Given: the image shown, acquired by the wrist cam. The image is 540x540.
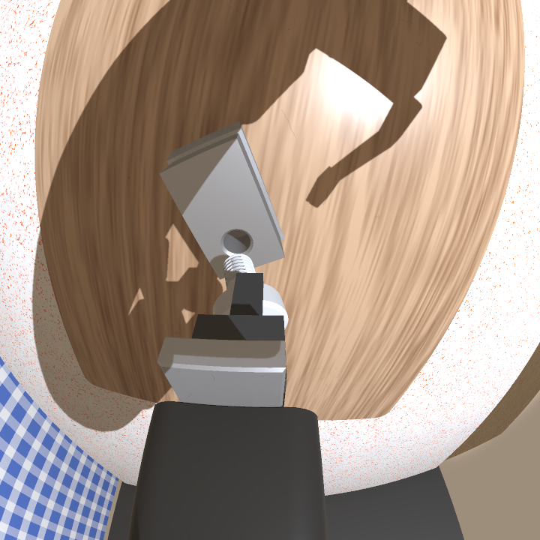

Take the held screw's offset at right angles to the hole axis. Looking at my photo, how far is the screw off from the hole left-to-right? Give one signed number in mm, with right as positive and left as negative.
+1 mm
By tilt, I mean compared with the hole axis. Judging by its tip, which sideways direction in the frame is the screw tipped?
Left
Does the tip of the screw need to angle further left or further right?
Further right
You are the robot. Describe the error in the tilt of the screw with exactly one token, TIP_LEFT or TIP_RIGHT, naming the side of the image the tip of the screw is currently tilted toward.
TIP_LEFT
